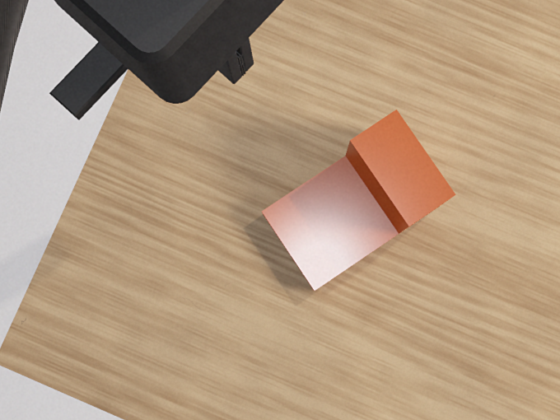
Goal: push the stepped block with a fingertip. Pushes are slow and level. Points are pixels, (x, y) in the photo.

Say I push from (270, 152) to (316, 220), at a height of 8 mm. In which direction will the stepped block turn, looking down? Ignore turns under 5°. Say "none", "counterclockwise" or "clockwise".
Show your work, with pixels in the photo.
In the photo, it goes mostly down.
The center of mass is at (373, 192). Projected to the push's height, it's at (370, 196).
The push's line passes left of the center of mass.
Pushing down, left of the center of mass, turns it counterclockwise.
Answer: counterclockwise
